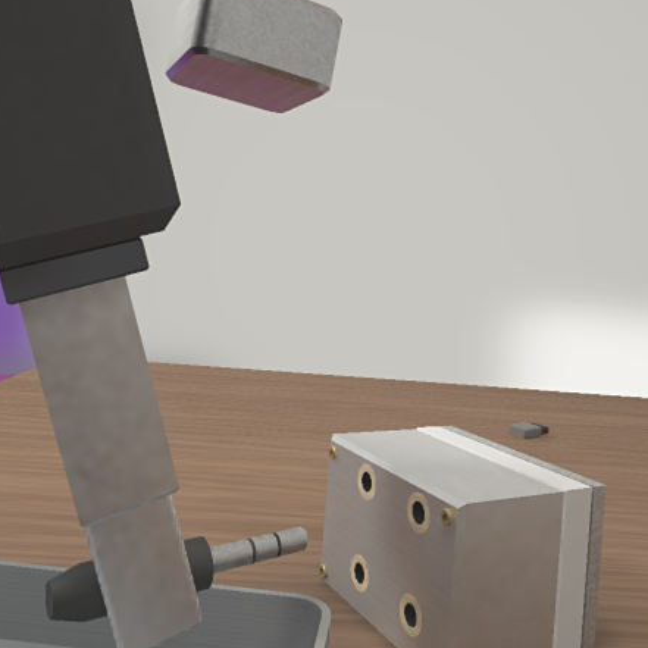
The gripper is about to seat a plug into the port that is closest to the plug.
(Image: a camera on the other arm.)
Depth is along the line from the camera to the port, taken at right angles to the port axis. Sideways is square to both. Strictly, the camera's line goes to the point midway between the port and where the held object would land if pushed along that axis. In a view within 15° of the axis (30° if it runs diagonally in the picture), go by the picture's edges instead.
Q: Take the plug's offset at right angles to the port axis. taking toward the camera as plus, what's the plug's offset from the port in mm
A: -1.4 mm

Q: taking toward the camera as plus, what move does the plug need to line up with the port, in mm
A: +1.4 mm

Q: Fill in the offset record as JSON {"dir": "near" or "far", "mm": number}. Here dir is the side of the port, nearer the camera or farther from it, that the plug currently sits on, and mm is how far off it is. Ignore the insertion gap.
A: {"dir": "far", "mm": 1.4}

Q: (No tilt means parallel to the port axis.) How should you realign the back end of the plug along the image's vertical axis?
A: Tilt it up

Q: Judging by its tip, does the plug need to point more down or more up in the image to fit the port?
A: down

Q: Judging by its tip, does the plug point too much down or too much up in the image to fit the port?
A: up

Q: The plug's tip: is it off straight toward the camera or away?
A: Away, by 3°.

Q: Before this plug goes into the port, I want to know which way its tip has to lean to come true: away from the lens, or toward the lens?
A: Toward the lens

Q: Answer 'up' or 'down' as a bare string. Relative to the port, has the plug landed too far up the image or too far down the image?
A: down

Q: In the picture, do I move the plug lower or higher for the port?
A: Move it higher in the picture.
